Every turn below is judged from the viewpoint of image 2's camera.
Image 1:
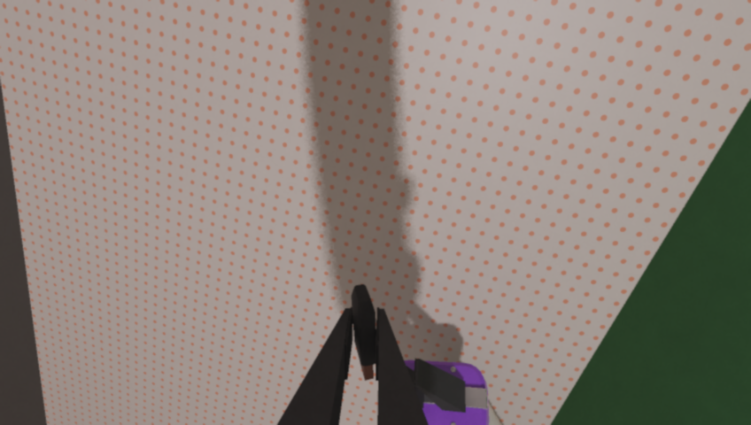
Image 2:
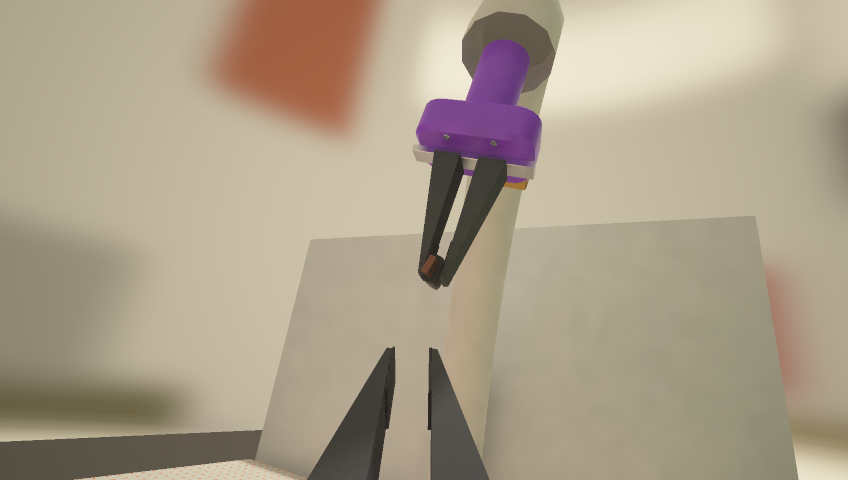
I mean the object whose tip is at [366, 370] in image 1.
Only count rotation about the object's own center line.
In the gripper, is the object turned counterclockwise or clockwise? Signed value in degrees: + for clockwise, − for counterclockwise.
15
